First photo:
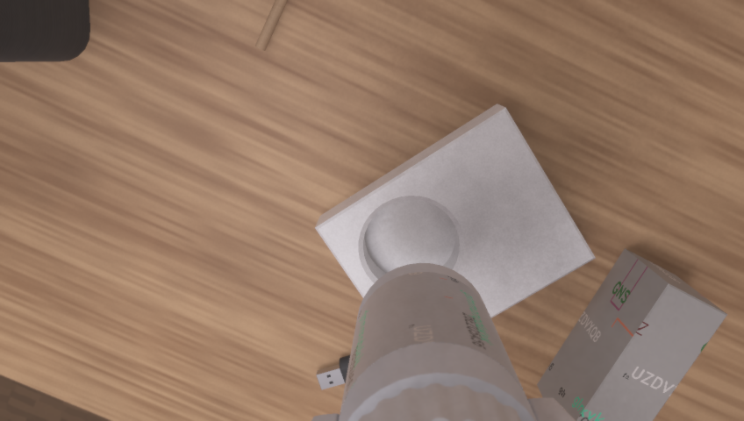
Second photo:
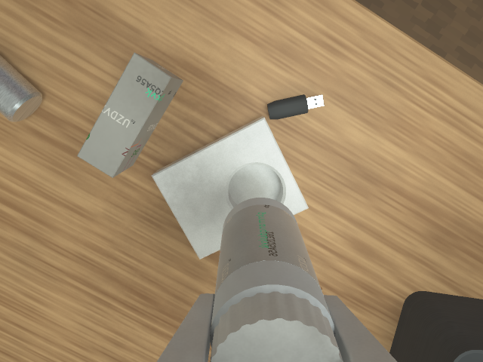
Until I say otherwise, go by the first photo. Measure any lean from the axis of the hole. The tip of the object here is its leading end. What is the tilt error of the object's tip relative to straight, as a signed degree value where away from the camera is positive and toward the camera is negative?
+4°

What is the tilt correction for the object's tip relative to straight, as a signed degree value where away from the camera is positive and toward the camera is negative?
-4°

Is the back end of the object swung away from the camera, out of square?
No
